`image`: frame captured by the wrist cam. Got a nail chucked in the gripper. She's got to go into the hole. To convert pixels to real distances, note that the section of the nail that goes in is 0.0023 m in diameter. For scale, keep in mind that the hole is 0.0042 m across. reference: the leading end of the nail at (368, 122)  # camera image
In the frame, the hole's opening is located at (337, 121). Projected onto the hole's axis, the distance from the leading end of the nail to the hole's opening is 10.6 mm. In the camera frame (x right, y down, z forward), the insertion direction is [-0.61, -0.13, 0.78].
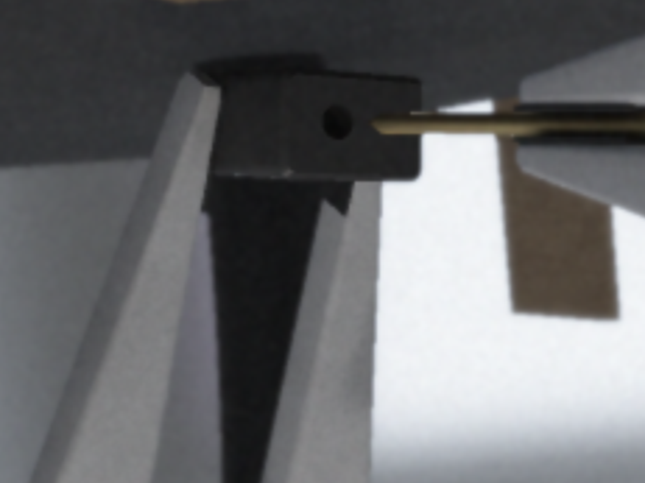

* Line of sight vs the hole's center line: 29°
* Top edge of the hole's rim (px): (337, 103)
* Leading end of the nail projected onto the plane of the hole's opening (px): (322, 122)
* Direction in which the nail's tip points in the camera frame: [-0.61, -0.13, 0.78]
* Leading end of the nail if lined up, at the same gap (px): (384, 122)
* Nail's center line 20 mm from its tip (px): (469, 123)
